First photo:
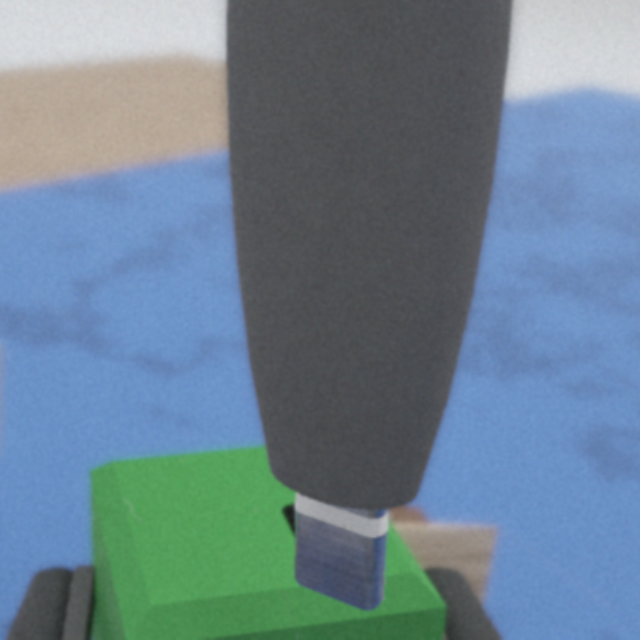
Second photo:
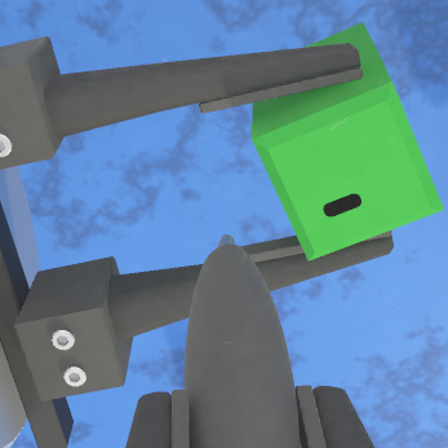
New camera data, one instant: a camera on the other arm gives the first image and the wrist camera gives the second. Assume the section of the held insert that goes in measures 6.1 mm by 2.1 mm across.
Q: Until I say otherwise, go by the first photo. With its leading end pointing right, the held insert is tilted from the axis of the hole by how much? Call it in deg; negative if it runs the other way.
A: 1
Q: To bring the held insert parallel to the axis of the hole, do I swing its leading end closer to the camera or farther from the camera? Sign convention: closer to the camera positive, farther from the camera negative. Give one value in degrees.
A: -5
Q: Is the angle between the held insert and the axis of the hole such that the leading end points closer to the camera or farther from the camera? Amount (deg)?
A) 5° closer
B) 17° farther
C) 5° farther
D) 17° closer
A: A
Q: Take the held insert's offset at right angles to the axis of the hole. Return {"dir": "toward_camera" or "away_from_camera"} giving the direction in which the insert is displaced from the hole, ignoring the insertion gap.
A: {"dir": "toward_camera"}
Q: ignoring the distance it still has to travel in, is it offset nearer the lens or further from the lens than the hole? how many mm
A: nearer the lens, 20.6 mm
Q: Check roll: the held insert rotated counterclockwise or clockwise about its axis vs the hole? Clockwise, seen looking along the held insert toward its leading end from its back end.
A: Counterclockwise
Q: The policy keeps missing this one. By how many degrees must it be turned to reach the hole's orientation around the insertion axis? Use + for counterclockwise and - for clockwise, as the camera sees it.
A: -41°
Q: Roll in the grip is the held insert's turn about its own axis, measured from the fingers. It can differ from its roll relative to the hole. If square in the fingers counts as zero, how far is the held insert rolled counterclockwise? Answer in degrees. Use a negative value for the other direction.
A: -25
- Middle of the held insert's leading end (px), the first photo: [337, 590]
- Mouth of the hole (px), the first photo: [304, 525]
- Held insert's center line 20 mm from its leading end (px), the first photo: [350, 291]
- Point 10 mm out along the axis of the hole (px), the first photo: [309, 420]
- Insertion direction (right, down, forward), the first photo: [-0.01, 0.95, 0.32]
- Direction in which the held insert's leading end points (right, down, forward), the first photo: [-0.01, 0.97, 0.23]
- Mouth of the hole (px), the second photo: [342, 205]
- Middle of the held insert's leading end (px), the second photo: [222, 249]
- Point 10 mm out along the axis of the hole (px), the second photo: [347, 230]
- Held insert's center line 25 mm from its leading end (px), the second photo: [230, 327]
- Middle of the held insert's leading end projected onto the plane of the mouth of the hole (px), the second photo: [224, 225]
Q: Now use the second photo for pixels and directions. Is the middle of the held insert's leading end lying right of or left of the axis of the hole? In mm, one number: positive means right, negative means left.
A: -20.6
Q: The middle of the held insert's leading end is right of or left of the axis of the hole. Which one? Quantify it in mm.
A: 20.6 mm left
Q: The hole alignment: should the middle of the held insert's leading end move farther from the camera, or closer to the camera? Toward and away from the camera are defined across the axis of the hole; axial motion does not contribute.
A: Closer
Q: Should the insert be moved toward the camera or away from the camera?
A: toward the camera
